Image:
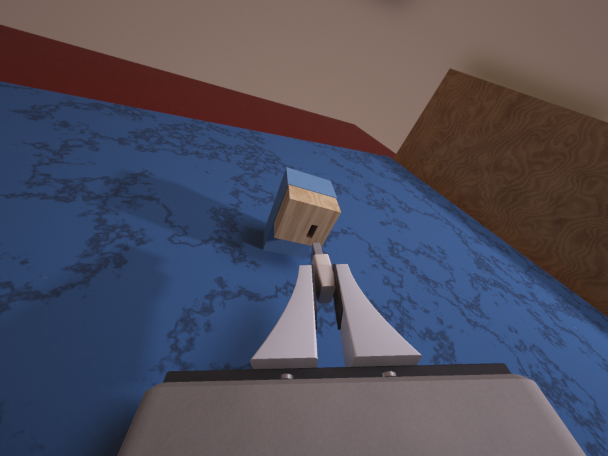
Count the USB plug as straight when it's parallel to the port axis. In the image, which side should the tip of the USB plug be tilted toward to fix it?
Right
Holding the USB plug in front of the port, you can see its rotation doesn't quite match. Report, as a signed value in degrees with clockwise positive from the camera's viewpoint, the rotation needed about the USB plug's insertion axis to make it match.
+16 degrees
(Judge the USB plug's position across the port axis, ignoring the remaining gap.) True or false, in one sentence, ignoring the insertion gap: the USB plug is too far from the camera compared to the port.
False, it is not too far from the camera.
